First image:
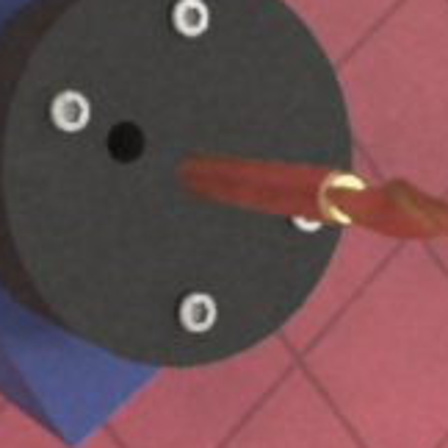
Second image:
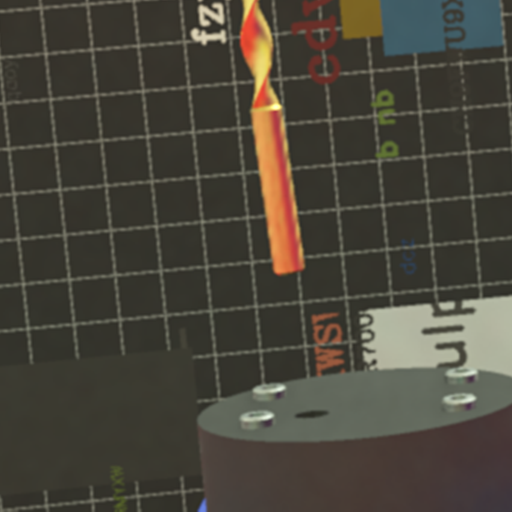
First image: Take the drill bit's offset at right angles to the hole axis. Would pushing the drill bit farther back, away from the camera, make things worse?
No
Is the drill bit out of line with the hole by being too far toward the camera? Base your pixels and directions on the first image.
Yes
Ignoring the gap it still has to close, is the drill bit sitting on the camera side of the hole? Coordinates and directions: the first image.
Yes
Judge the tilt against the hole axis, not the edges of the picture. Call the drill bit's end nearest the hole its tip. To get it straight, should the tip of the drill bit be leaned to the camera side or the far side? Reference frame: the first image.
Lean it 4° to the camera side.
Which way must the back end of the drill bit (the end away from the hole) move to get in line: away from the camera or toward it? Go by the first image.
Away from the camera
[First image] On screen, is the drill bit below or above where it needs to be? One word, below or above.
below
